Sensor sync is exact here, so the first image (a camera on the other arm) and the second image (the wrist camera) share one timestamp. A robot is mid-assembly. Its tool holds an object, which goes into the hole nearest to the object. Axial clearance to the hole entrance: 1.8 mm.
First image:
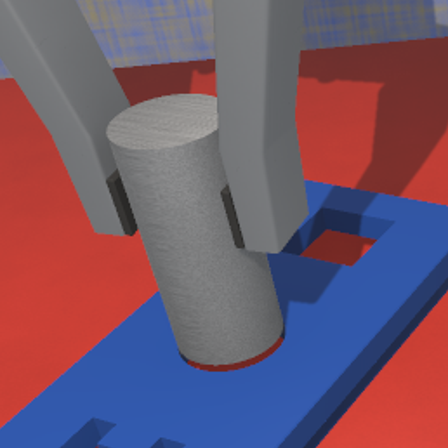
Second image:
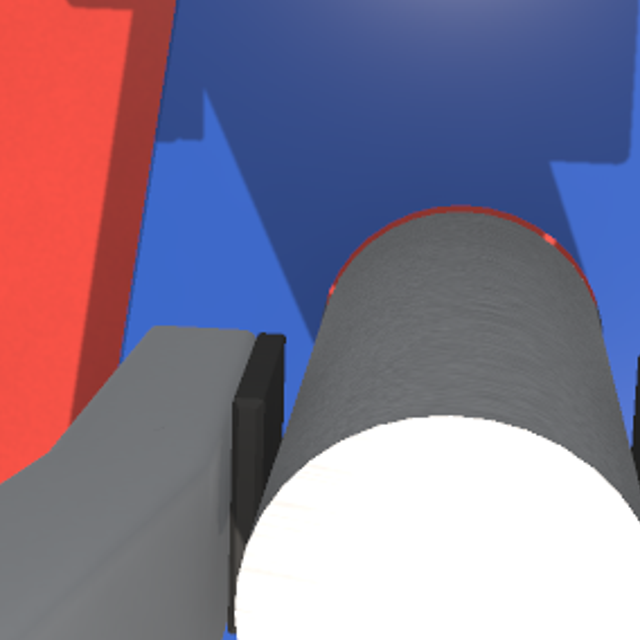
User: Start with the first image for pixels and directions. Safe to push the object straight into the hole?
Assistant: Yes. It's lined up and straight, so guide it straight in.
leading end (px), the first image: (230, 332)
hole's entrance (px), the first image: (232, 338)
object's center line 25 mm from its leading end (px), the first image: (205, 248)
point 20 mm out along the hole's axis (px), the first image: (213, 272)
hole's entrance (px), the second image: (460, 343)
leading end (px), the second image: (460, 348)
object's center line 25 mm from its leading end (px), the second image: (456, 438)
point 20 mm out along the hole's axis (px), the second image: (460, 411)
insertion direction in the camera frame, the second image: [0.07, -0.17, 0.98]
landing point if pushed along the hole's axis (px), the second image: (460, 342)
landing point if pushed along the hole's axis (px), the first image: (232, 338)

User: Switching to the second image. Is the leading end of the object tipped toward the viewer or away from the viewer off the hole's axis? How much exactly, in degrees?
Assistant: 0°

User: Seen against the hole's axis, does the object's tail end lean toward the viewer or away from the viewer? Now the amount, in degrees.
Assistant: 0°

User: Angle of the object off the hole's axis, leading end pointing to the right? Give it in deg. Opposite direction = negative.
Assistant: 1

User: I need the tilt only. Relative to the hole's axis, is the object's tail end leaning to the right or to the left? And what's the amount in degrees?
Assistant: 1° left
